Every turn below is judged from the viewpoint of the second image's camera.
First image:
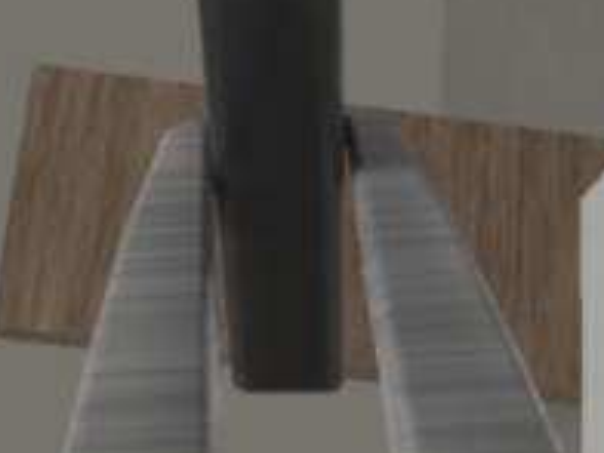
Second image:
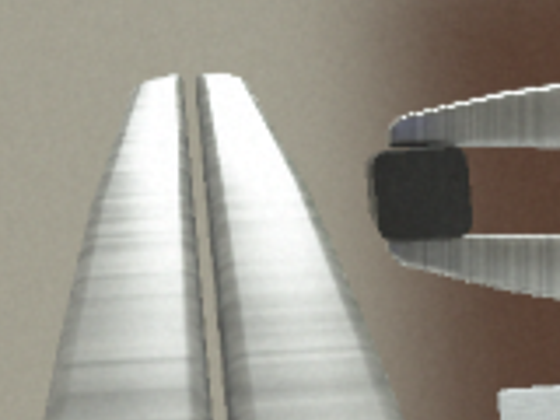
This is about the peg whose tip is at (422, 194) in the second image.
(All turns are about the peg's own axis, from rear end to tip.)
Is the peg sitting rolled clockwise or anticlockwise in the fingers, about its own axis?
anticlockwise
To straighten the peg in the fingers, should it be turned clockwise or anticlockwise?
clockwise
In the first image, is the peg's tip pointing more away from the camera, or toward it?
away
